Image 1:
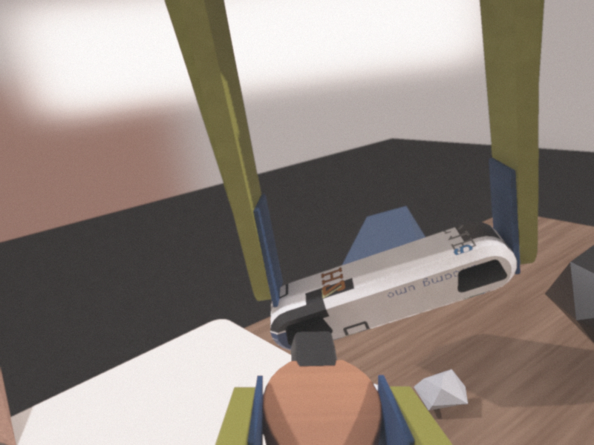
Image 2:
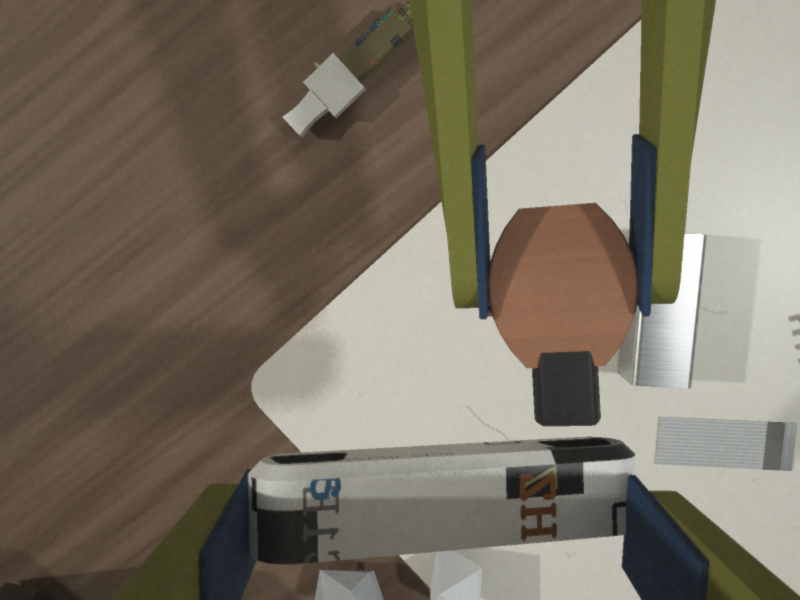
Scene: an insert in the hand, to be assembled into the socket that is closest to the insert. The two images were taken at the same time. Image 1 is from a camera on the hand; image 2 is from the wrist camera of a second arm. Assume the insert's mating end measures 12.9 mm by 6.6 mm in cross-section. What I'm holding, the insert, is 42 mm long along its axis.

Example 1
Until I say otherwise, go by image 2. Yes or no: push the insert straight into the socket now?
No. Roll the insert 22 degrees counterclockwise, as seen from its tail end. Move the insert 0.16 cm right. Then guide it straight in.
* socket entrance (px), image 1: x=307, y=330
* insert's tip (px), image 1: x=313, y=340
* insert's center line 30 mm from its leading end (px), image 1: x=322, y=423
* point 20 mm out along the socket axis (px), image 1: x=309, y=380
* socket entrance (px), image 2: x=577, y=442
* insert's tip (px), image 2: x=568, y=423
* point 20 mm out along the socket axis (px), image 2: x=574, y=339
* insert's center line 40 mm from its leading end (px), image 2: x=557, y=219
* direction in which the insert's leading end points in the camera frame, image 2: [0.05, 1.00, -0.01]
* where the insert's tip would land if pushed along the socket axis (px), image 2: x=568, y=442
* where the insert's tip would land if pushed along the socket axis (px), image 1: x=312, y=332
